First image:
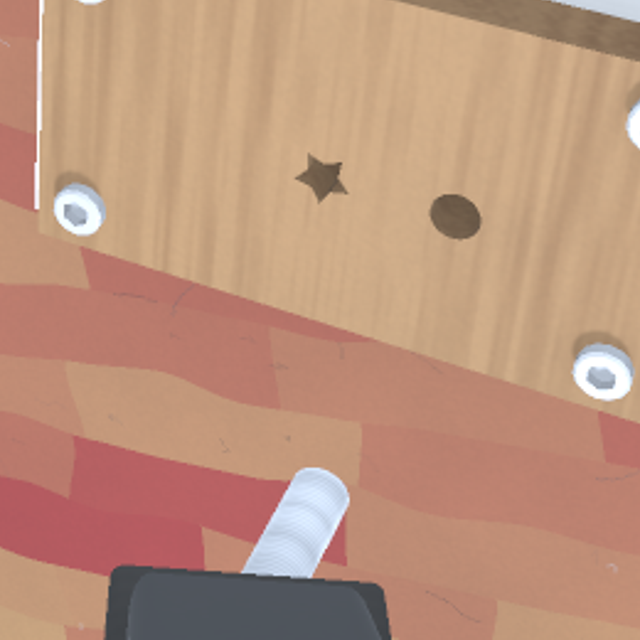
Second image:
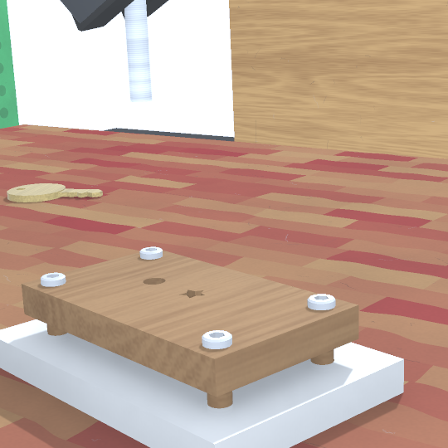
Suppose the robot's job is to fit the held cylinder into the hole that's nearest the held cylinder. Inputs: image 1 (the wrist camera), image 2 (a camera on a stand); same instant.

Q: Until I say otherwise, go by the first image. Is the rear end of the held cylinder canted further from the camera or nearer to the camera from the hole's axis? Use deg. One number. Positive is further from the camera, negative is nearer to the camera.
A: 0
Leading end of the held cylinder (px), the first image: [320, 491]
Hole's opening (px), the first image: [455, 216]
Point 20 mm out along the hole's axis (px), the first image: [394, 330]
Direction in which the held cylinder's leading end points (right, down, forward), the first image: [0.41, -0.44, 0.80]
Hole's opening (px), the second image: [154, 281]
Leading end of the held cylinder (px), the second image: [141, 100]
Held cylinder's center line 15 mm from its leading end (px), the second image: [136, 32]
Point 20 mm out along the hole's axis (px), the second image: [148, 197]
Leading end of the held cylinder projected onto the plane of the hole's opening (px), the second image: [153, 280]
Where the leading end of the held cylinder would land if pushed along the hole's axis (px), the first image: [463, 222]
